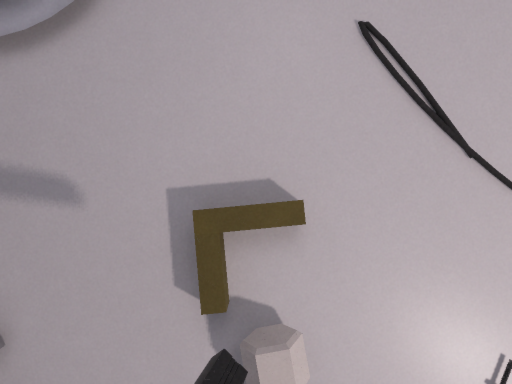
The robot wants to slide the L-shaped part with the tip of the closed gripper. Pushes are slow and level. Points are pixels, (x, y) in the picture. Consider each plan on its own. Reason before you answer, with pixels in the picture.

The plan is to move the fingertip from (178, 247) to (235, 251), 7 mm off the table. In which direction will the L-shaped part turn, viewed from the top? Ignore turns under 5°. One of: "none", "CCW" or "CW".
Center of mass: (234, 238)
Looking along the push, its line passes 11 mm right of the center of mass.
Pushing on the right turns it counterclockwise.
Answer: CCW

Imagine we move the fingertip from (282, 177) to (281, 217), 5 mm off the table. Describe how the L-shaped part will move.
Center of mass: (234, 238)
Looking along the push, its line passes 38 mm left of the center of mass.
Pushing on the left turns it clockwise.
Answer: It slides, and turns clockwise by about 25° (seen from above).

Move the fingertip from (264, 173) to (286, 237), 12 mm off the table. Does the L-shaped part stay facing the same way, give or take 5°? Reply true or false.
Center of mass: (234, 238)
Looking along the push, its line passes 39 mm left of the center of mass.
Pushing on the left turns it clockwise.
Answer: false

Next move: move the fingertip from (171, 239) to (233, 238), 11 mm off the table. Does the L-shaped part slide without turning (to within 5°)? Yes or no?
Center of mass: (234, 238)
The line of the push goes through the center of mass.
That leaves almost no lever to turn it.
Answer: Yes

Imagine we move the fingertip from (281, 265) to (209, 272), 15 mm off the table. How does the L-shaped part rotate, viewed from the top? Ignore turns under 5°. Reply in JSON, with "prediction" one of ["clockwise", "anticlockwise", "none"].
Center of mass: (234, 238)
Looking along the push, its line passes 25 mm left of the center of mass.
Pushing on the left turns it clockwise.
Answer: {"prediction": "clockwise"}
